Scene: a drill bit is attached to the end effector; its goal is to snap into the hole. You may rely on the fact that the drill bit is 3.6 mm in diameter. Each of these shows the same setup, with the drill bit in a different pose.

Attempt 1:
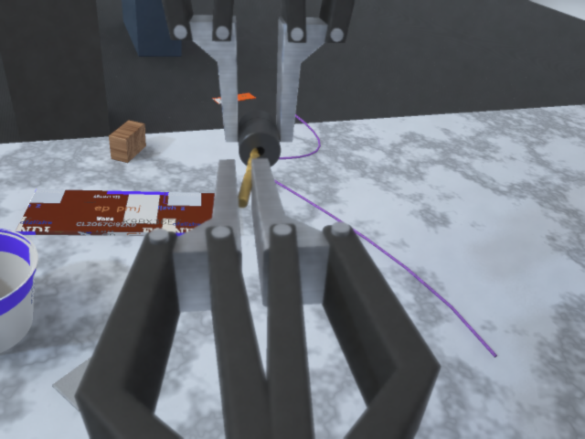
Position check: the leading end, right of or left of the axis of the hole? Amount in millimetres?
1.7 mm left
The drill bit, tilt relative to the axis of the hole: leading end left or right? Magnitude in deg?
6° right
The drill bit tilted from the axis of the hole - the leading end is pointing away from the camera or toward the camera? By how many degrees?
10° away
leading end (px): (255, 152)

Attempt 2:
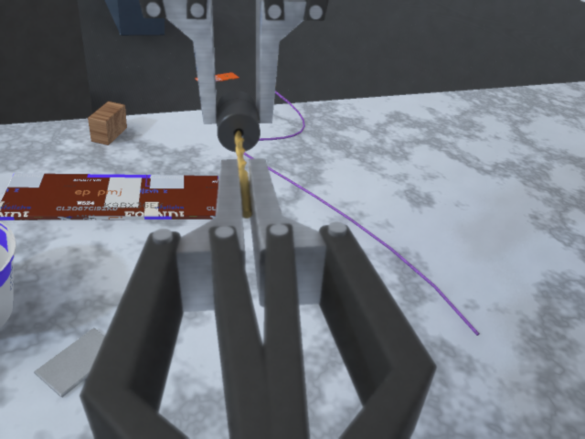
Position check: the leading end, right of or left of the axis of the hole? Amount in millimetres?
0.0 mm
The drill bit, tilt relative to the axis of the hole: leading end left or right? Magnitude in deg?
0°
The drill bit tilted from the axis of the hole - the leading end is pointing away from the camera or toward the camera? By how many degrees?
0°
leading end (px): (239, 135)

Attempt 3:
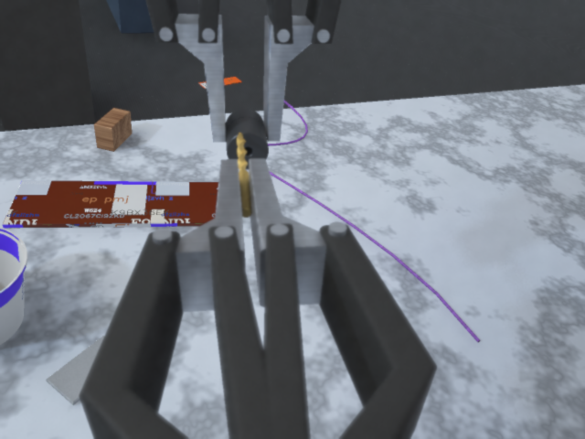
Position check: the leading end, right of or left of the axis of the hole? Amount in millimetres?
2.1 mm left
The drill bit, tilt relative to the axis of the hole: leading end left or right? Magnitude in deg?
1° right
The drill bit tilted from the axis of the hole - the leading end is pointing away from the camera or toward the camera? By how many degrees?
2° away
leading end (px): (240, 136)

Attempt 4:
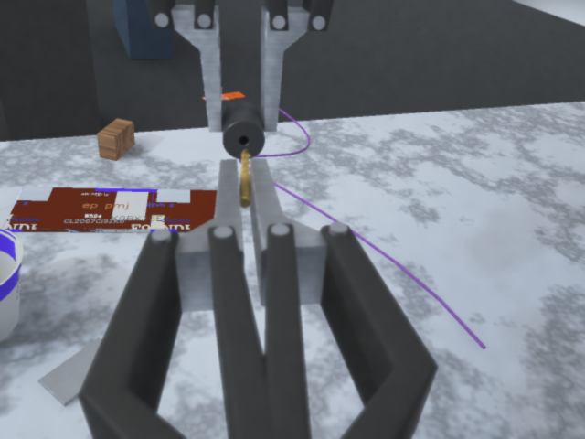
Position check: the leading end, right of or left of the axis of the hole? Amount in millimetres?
0.5 mm right
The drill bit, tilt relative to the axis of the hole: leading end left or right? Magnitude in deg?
2° right
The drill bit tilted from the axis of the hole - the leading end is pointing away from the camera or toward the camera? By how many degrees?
10° away
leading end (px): (246, 152)

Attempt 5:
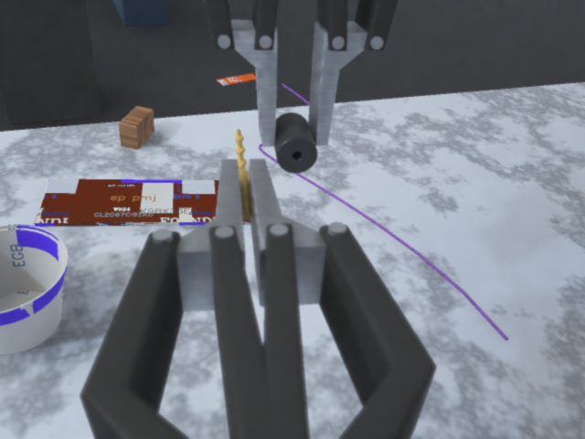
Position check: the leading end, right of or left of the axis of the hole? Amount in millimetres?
21.3 mm left
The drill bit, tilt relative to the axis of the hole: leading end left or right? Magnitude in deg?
0°
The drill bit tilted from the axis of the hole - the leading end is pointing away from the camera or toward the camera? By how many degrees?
0°
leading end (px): (239, 132)

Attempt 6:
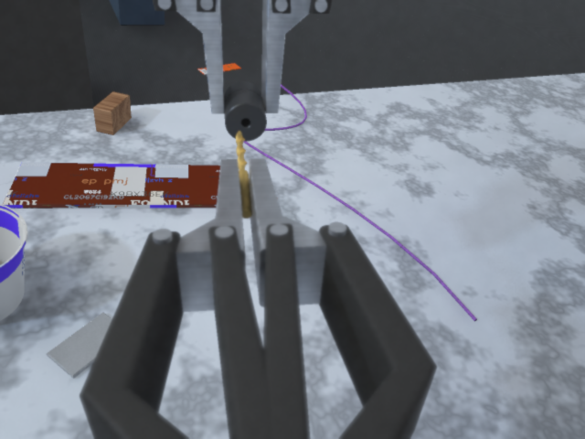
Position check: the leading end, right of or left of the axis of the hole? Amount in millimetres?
3.0 mm left
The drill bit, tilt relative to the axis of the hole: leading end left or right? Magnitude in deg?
0°
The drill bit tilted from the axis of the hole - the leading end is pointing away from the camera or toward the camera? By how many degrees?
1° away
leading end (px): (239, 134)

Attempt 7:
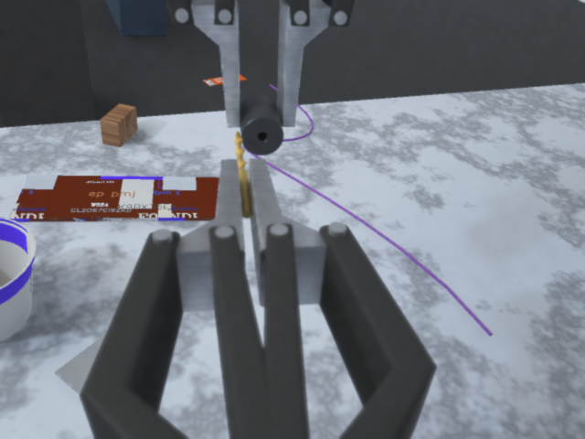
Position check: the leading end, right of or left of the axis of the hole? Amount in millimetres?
9.5 mm left
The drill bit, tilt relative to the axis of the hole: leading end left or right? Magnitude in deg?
0°
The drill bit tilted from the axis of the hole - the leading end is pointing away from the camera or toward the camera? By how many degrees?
0°
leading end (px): (238, 135)

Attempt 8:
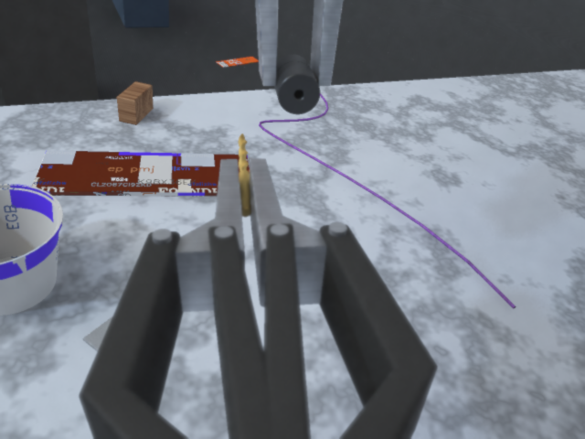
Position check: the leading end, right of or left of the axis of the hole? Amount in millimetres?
25.8 mm left
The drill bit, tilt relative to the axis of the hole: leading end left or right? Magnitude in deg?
1° right
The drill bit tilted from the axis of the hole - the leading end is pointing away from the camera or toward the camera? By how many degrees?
3° away
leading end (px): (242, 137)
